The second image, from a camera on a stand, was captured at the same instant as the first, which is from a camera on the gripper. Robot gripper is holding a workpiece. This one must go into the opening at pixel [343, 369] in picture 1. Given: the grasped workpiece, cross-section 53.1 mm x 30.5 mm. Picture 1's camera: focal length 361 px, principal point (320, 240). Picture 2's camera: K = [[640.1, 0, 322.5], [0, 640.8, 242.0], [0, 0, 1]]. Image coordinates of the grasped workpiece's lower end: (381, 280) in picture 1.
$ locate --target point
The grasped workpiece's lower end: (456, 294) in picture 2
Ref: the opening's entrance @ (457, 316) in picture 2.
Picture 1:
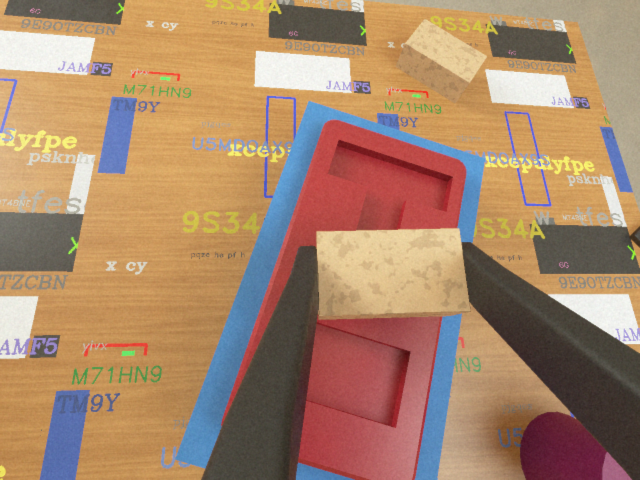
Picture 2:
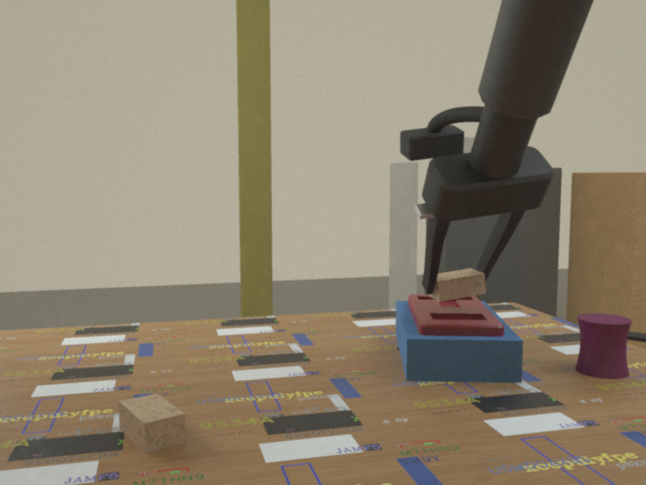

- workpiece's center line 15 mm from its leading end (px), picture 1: (387, 273)
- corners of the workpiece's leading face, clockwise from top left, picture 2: (427, 295), (472, 287), (485, 293), (439, 302)
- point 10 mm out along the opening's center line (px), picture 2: (458, 306)
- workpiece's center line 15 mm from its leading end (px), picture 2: (455, 280)
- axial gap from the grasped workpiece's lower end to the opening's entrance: 15.4 mm
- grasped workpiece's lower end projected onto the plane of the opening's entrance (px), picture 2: (455, 308)
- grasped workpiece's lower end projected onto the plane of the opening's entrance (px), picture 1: (371, 287)
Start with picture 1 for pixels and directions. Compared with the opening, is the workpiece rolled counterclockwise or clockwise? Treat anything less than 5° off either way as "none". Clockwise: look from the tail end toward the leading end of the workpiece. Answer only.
counterclockwise
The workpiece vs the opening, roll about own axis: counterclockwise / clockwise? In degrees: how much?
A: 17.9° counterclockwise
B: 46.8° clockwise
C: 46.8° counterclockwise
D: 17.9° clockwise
A
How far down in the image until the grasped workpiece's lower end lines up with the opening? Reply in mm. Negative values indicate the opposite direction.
+35.3
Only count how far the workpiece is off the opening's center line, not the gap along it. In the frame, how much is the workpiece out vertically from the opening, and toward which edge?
35.3 mm, toward the top edge
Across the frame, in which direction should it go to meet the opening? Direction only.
left
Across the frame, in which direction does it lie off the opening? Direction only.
right
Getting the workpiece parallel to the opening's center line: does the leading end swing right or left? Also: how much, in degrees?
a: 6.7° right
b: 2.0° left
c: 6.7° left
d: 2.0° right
c
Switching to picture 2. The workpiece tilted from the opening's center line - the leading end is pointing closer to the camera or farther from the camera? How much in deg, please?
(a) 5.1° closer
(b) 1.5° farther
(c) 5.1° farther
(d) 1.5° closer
c
